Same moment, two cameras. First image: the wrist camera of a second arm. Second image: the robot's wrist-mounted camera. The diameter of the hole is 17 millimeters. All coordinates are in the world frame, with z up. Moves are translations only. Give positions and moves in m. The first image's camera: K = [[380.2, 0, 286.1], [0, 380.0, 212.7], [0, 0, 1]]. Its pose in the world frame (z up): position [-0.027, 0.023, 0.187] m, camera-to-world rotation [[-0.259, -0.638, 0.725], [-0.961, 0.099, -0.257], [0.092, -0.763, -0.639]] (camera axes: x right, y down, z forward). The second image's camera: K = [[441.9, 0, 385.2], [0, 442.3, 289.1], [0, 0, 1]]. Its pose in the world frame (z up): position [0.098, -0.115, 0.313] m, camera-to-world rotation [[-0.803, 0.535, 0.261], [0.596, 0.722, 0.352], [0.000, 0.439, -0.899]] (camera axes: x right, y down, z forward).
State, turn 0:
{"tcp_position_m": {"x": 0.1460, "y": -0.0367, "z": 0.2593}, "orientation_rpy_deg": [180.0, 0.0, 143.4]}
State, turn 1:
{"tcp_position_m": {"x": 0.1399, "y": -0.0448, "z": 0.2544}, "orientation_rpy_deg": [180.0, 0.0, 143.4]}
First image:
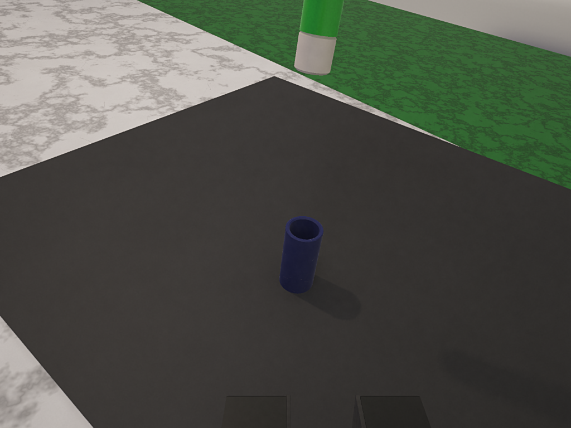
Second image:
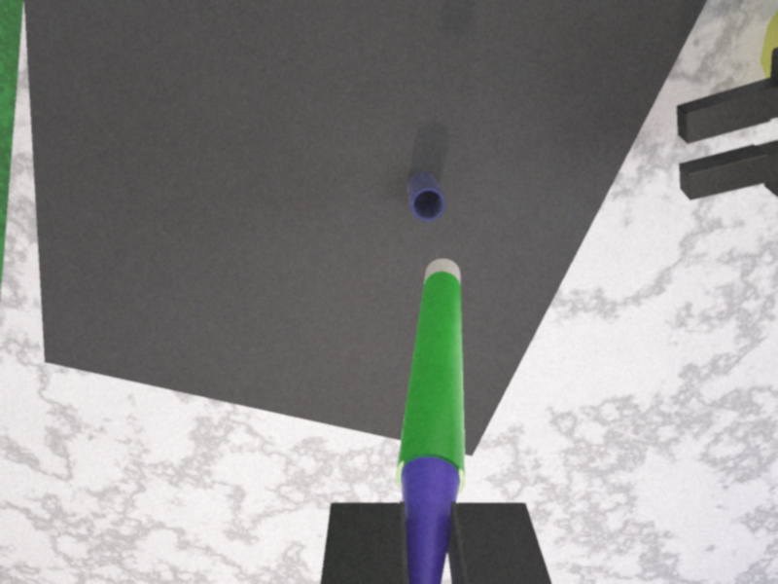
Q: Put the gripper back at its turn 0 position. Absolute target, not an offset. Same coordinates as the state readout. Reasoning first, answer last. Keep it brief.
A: Now at {"x": 0.1399, "y": -0.0448, "z": 0.2544}
Move by {"x": 0.0061, "y": 0.0081, "z": 0.0049}
x: 0.1399 + 0.0061 = 0.1460
y: -0.0448 + 0.0081 = -0.0367
z: 0.2544 + 0.0049 = 0.2593
Answer: {"x": 0.1460, "y": -0.0367, "z": 0.2593}

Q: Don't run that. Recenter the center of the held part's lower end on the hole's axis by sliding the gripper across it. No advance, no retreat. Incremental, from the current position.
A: {"x": -0.0053, "y": -0.0063, "z": 0.0000}

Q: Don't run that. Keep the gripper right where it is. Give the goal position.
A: {"x": 0.1399, "y": -0.0448, "z": 0.2544}
